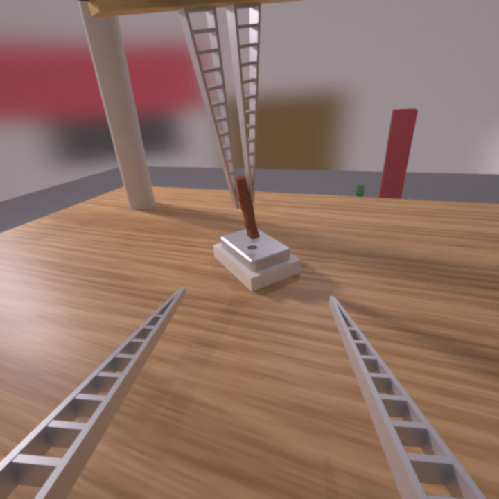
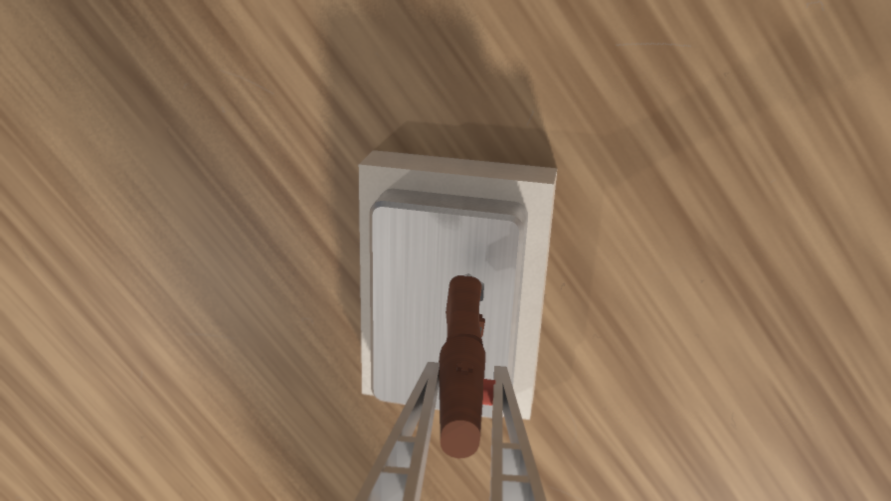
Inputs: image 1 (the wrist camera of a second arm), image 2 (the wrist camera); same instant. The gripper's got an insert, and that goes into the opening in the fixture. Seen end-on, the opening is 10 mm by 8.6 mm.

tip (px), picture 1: (254, 240)
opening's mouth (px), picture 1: (252, 247)
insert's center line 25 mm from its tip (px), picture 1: (248, 215)
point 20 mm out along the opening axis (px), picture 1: (251, 227)
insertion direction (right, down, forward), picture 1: [0.06, 0.89, 0.45]
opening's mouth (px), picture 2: (467, 290)
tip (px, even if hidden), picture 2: (463, 289)
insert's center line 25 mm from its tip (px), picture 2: (462, 342)
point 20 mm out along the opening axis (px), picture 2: (453, 328)
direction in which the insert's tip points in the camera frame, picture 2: [0.03, -0.42, 0.90]
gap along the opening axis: 8.5 mm
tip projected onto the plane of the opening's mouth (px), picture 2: (469, 274)
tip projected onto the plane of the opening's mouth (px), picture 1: (254, 249)
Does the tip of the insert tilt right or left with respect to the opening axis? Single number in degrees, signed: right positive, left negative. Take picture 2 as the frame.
-9
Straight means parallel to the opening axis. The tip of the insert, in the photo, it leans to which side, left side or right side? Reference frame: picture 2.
left
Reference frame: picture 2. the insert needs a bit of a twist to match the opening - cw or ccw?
ccw
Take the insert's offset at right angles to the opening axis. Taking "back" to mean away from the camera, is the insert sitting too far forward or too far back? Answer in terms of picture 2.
too far forward
